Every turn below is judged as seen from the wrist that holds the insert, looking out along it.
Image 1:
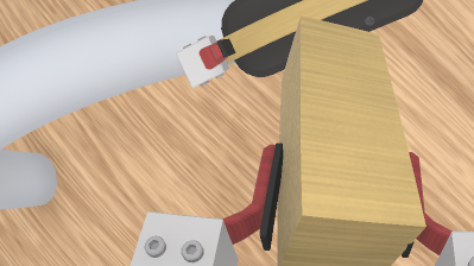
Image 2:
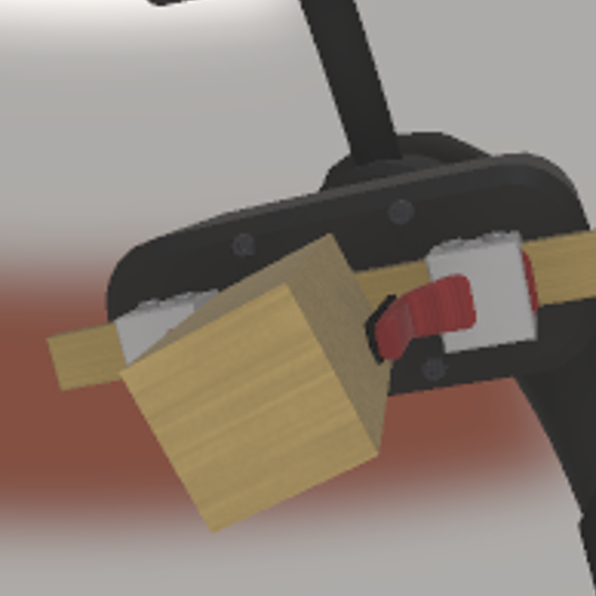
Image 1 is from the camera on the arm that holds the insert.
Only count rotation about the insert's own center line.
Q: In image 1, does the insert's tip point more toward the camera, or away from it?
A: Away
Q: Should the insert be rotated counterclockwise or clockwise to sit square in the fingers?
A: Counterclockwise
